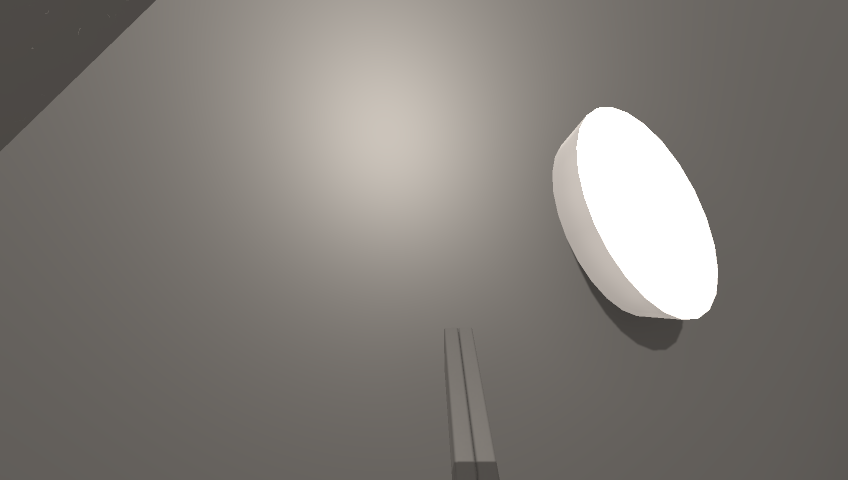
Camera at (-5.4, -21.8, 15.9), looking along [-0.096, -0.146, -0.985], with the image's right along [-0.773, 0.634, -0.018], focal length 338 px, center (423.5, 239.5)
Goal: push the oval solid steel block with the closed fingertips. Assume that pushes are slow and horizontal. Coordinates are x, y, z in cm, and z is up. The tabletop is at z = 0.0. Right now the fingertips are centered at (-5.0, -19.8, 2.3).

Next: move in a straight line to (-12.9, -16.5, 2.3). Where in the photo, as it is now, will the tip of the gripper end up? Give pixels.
(665, 283)

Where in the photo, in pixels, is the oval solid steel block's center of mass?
(624, 215)

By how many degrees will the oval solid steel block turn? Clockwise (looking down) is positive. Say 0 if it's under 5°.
-23

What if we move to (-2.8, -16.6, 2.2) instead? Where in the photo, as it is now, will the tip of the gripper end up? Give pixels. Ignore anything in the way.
(468, 456)

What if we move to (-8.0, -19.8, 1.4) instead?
(510, 298)

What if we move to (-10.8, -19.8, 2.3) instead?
(566, 254)

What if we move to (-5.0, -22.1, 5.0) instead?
(414, 301)
